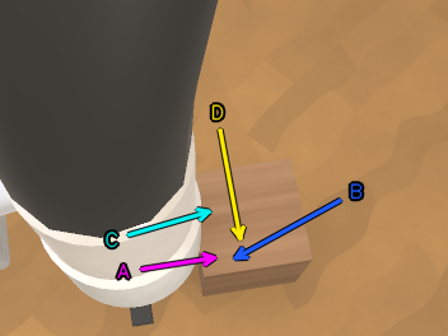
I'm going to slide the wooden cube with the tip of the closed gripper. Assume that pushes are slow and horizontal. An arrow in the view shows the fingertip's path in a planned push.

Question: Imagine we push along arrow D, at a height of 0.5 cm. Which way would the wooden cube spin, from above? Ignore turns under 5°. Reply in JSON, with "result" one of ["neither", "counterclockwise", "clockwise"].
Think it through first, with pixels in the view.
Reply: The push goes from (220, 130) to (240, 238).
In the view, it goes mostly down.
The center of mass is at (244, 231). Projected to the push's height, it's at (241, 242).
The push's line passes through the center of mass.
Pushing down, through the center of mass, slides it with almost no turn.
Answer: {"result": "neither"}
